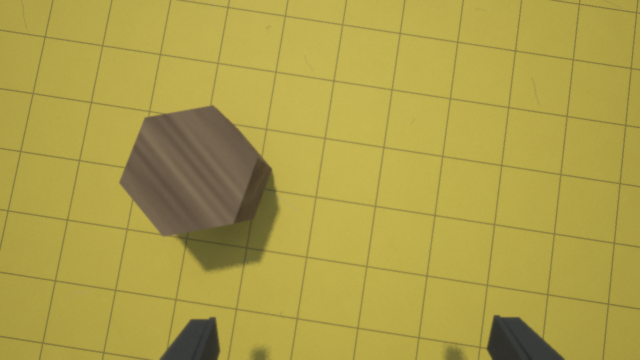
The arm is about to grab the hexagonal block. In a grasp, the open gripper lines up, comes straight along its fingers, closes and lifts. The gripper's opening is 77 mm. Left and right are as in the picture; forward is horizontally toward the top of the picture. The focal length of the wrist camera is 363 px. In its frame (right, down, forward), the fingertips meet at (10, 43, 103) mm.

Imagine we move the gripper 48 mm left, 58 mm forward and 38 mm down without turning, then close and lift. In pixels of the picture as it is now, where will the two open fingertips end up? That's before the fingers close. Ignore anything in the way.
(127, 150) and (320, 149)

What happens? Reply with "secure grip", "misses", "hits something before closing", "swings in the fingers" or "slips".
secure grip

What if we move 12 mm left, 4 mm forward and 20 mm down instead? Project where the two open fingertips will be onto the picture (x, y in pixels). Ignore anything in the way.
(198, 300) and (424, 298)

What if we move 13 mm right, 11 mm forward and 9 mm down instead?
(269, 287) and (516, 286)

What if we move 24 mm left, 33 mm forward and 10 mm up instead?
(118, 217) and (412, 216)

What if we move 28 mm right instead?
(316, 333) and (587, 331)
